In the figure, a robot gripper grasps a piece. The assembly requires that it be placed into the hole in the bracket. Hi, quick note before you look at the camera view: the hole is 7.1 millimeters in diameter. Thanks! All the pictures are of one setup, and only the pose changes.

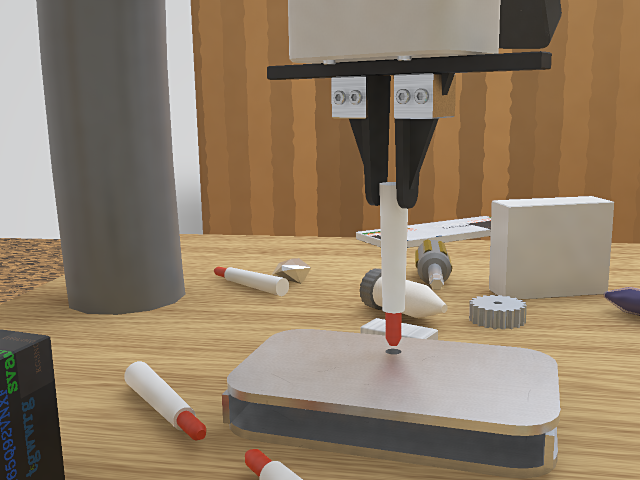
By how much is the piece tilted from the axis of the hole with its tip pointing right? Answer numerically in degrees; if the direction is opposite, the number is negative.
0

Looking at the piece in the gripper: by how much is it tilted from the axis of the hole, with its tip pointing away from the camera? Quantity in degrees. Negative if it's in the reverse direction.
0

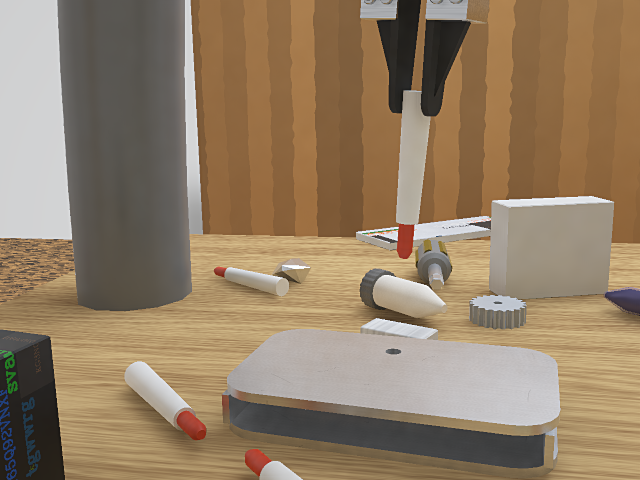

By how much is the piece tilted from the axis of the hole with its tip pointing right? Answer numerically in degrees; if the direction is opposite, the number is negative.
-4

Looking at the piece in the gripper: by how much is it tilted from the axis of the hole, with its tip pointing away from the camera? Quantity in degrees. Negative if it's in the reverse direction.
2

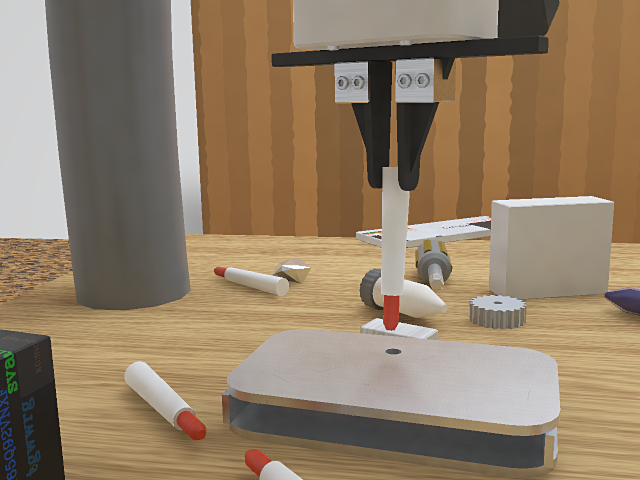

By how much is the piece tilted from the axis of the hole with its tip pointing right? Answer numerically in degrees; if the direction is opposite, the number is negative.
-2

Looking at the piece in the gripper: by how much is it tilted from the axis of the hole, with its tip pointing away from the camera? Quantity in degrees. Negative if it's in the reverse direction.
-7

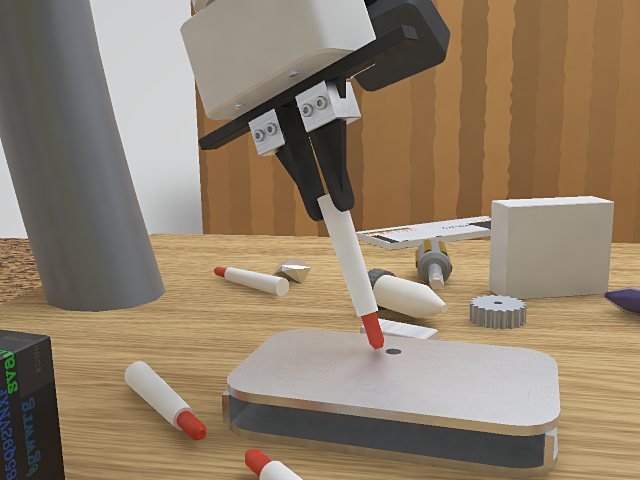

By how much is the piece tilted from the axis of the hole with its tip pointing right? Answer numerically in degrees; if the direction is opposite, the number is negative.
18

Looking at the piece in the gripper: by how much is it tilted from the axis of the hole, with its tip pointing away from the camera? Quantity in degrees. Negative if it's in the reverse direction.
-13

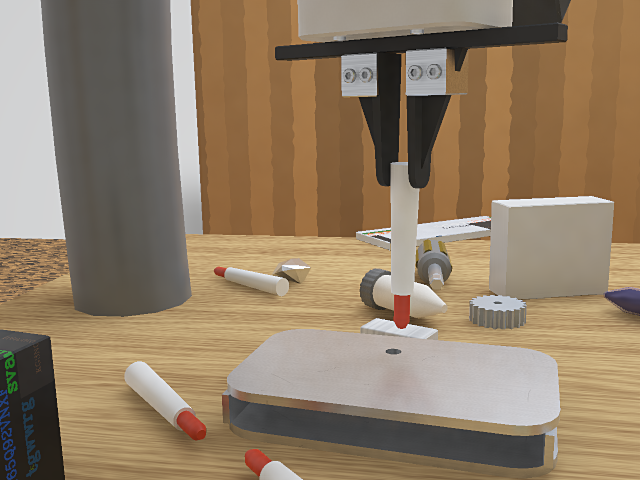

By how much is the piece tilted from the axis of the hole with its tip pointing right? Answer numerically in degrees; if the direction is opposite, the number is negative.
-1

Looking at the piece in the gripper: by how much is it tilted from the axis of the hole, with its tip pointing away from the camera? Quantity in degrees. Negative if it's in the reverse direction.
1

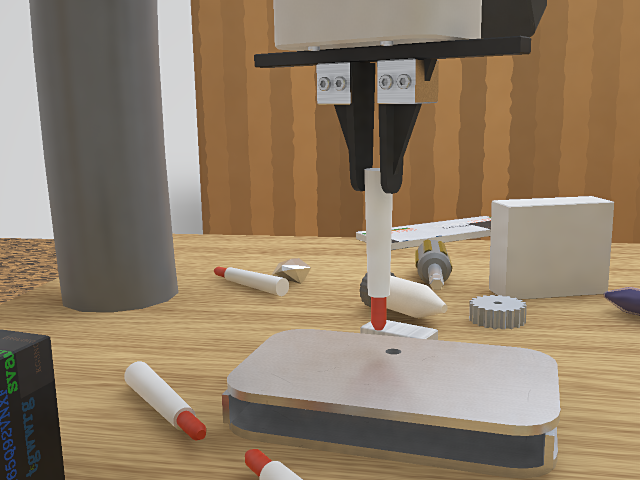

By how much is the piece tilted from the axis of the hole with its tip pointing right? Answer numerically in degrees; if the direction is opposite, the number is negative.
0

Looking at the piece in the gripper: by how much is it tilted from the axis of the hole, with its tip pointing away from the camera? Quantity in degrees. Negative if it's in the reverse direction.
0

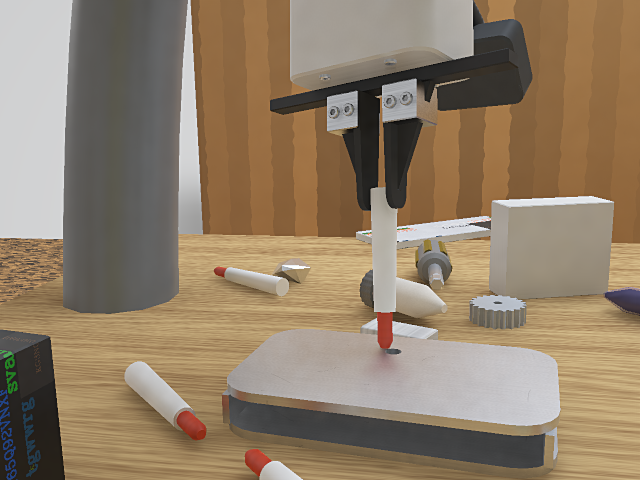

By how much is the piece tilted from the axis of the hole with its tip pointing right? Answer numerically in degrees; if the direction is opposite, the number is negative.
1

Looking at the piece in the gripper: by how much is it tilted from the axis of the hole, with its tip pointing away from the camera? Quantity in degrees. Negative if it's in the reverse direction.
-16
